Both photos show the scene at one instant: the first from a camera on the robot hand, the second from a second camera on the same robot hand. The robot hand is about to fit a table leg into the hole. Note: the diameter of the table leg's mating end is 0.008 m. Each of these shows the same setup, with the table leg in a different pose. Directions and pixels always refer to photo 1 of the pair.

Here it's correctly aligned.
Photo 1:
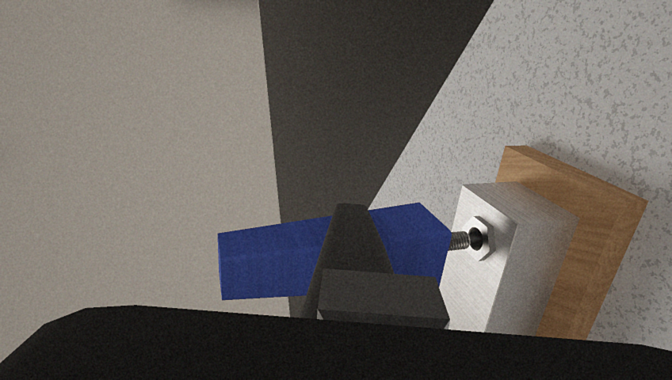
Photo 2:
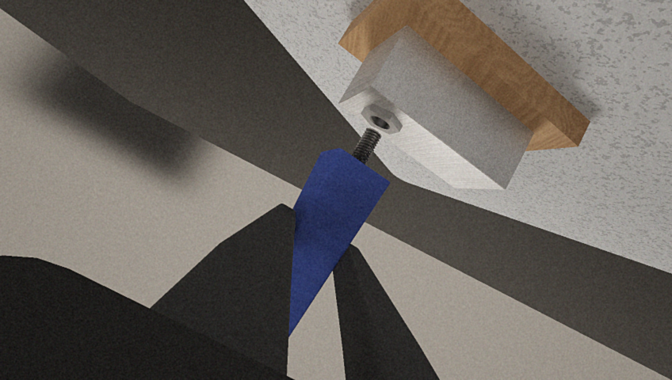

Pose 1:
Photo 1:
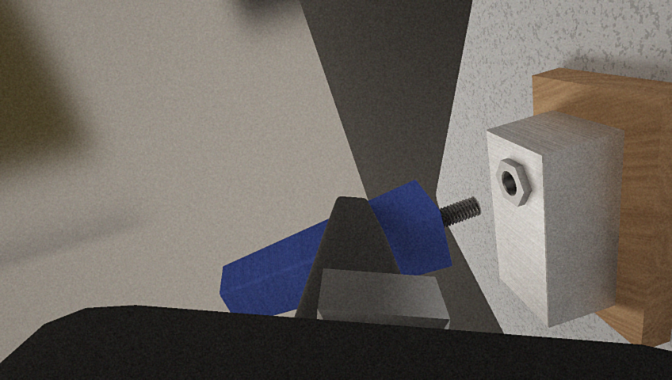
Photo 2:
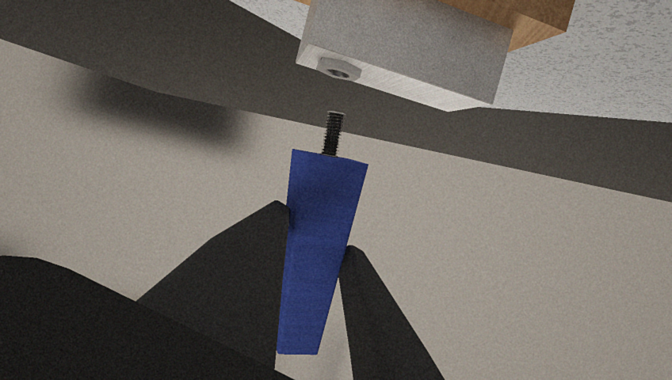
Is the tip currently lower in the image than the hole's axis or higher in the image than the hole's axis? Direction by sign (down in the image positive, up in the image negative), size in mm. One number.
+4

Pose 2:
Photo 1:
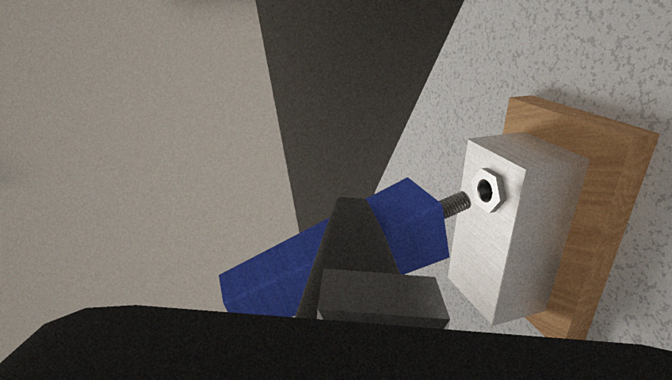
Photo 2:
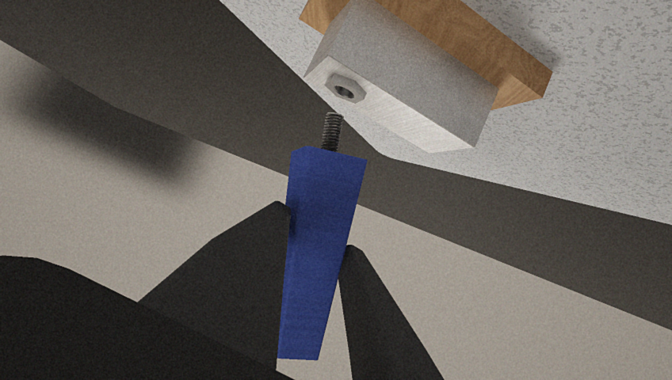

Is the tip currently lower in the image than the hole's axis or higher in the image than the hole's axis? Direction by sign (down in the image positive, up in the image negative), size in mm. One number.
+2

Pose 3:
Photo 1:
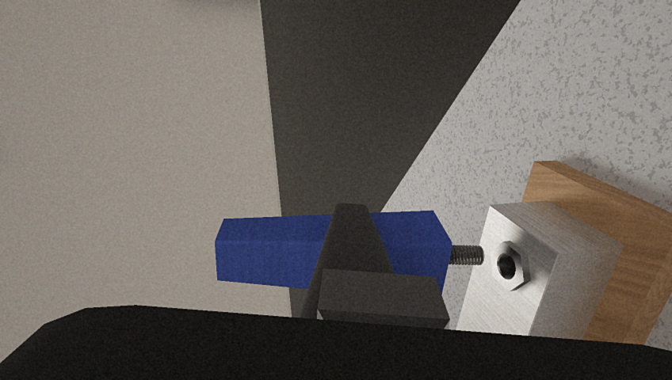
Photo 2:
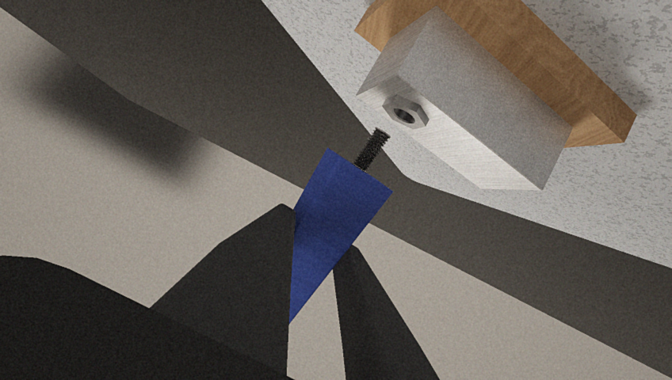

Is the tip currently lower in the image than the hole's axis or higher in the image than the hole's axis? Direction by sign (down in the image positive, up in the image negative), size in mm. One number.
-5

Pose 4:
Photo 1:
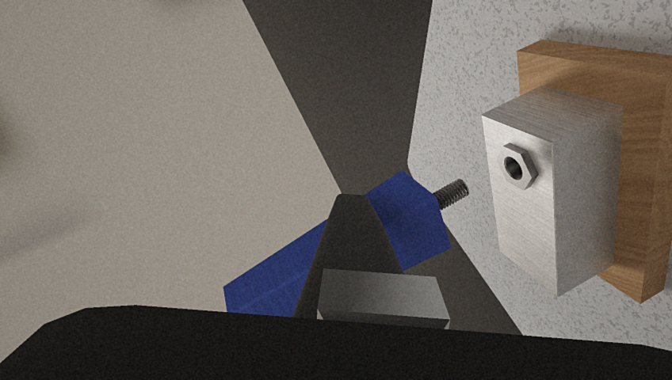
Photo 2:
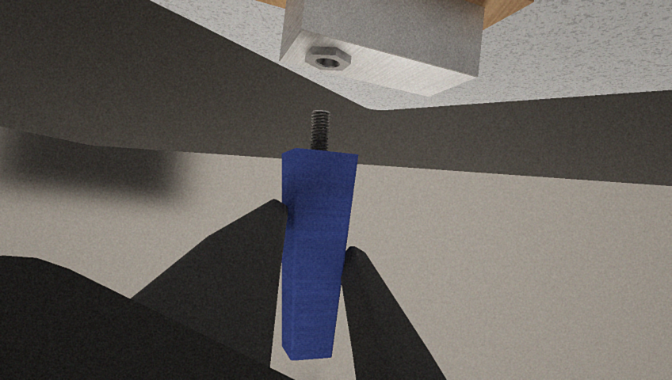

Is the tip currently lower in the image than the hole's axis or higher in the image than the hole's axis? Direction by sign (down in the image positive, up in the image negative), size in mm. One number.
-2
